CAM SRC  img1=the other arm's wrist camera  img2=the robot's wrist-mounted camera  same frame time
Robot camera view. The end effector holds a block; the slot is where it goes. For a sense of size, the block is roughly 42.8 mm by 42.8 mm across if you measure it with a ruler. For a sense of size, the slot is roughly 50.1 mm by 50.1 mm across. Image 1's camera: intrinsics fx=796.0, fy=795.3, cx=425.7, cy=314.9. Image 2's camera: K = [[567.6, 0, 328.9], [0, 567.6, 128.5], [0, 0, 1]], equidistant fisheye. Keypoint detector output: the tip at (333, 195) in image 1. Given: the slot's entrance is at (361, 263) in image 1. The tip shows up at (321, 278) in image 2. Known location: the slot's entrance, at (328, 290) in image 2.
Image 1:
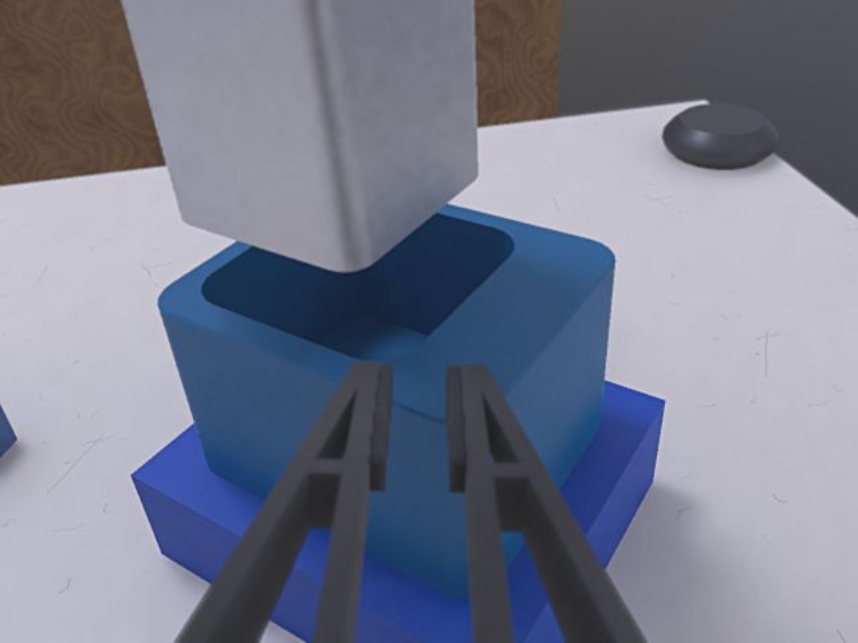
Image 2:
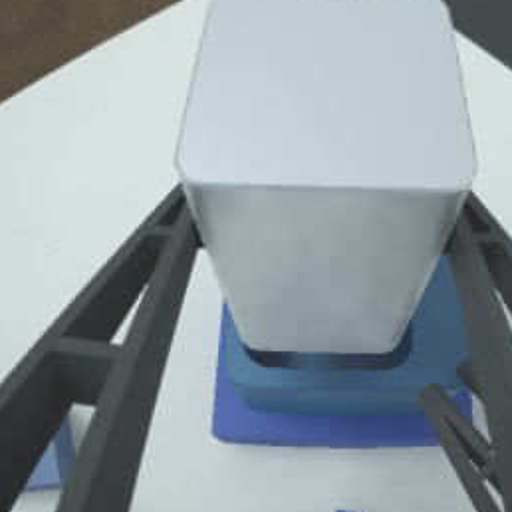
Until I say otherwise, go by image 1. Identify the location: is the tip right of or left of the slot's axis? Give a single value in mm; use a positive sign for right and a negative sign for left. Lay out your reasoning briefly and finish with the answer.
Tip at (333, 195), slot at (361, 263)
Gap along the axis ≈ 16.0 mm
Pushed straight in, it lands at (343, 267)
Its miss has a component of 17.9 px left
Scale that way ≈ 5.0 px/mm
Offset = 17.9 / 5.0 = 3.6 mm
Answer: -3.6
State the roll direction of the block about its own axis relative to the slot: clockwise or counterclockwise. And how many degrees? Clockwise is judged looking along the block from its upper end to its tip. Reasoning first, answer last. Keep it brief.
Across its tip, its midline runs from (252, 174) to (426, 220)
Matched to the slot, that would run from (252, 174) to (426, 220)
So it's rolled about 0°
Answer: 0°
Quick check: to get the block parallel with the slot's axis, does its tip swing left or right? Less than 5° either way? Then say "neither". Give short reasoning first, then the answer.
Tip at (333, 195)
30 mm back along its center line: (309, 34)
If it were straight, that would be at (310, 34)
The difference has a component of 0.9 px left
At about 6.04 px/mm, that's 0.9 / 6.04 = 0.1 mm
Its upper end leans asin(0.1 / 30) = 0° that way
Answer: neither
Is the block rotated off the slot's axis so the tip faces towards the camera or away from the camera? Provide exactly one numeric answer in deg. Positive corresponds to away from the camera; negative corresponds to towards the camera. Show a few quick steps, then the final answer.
If it were straight, the block would be seen about 64° from end-on
It's seen about 63° from end-on
Its upper end leans 64 - 63 = 1° towards the camera, so its tip points away from the camera
Answer: 1
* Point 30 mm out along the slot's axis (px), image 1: (343, 121)
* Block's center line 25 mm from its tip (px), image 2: (322, 239)
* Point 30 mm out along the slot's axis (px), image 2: (331, 248)
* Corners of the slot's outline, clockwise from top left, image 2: (253, 216), (405, 220), (414, 369), (240, 366)
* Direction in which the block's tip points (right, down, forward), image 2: [-0.02, 0.61, 0.79]
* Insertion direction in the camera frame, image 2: [-0.02, 0.61, 0.79]
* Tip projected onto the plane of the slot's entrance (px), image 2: (321, 299)
